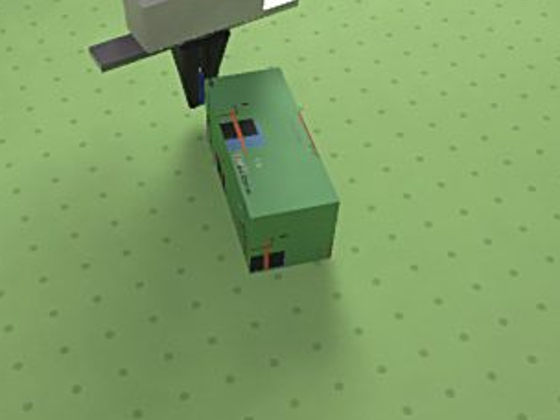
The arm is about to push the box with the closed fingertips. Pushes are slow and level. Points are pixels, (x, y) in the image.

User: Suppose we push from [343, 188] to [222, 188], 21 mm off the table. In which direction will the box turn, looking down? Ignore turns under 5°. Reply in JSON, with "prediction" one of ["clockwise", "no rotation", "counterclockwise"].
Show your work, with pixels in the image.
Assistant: In the image, it goes mostly left.
The center of mass is at [265, 166].
The push's line passes below the center of mass.
Pushing left, below the center of mass, turns it clockwise.
Answer: {"prediction": "clockwise"}
